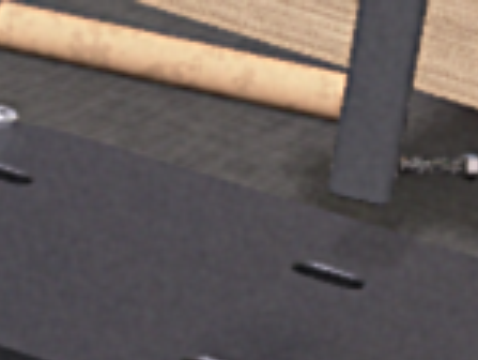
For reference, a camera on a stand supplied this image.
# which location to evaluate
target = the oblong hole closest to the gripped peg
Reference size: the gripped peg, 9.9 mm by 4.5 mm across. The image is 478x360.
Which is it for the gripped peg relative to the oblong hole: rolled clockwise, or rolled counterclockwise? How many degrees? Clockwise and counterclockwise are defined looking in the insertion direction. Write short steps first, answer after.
Across its leading end, its midline runs from [332, 190] to [387, 202]
Matched to the oblong hole, that would run from [332, 190] to [387, 202]
So it's rolled about 0°
Final answer: 0 degrees
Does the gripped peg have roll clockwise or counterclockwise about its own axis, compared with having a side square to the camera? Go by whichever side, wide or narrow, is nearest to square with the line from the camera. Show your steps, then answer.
Across its leading end, its midline runs from [332, 190] to [387, 202]
Square to the camera, that would run from [330, 193] to [388, 199]
So it's rolled about 15° clockwise
Final answer: clockwise
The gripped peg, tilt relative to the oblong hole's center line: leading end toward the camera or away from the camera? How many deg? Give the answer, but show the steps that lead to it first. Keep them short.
Leading end at [359, 196]
20 mm back along its center line: [381, 71]
If it were straight, that would be at [396, 68]
The difference has a component of 5.0 px toward the camera
At about 1.94 px/mm, that's 5.0 / 1.94 = 2.6 mm
Its rear end leans asin(2.6 / 20) = 7° that way, so its leading end points away from the camera
Final answer: away, 7 degrees
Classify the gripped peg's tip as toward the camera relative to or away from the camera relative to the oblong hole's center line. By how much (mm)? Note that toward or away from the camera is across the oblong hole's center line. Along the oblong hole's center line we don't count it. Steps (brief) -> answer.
Leading end at [359, 196], oblong hole at [328, 275]
Gap along the axis ≈ 13.8 mm
Pushed straight in, it lands at [334, 281]
Its miss has a component of 4.7 px toward the camera
Scale that way ≈ 2.25 px/mm
Offset = 4.7 / 2.25 = 2.1 mm
Final answer: toward, 2.1 mm
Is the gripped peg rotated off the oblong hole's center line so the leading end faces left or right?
right
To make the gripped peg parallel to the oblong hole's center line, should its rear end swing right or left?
right
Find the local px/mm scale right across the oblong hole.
6.7
